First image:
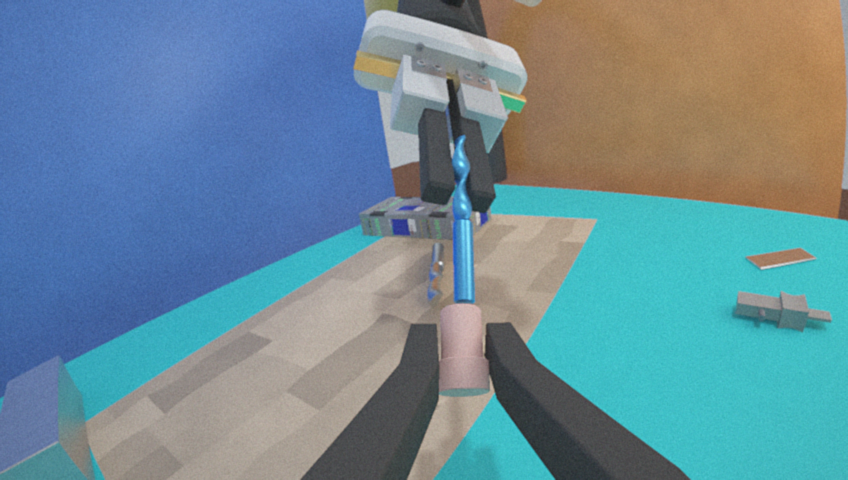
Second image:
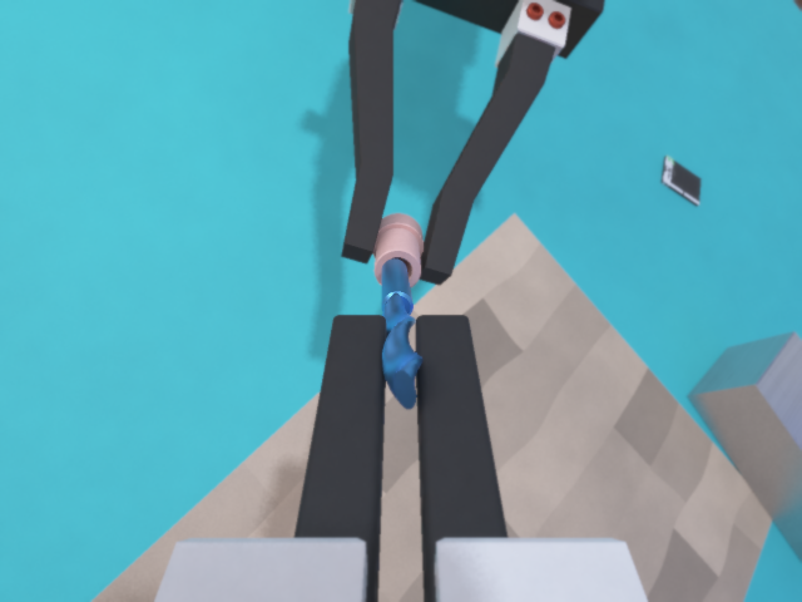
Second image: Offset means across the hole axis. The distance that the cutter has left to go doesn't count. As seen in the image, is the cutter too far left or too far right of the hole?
Too far left
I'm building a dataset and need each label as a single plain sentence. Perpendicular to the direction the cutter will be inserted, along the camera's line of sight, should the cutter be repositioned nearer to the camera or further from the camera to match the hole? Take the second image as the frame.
It should be repositioned further from the camera.
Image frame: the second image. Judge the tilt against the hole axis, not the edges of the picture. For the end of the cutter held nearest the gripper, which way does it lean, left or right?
right
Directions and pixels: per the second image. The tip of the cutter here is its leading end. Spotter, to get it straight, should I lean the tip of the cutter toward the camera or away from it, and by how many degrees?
Toward the camera, 8.3°
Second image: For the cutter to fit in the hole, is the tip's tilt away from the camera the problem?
Yes
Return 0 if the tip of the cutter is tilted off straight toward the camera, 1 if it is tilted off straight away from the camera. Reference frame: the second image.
1
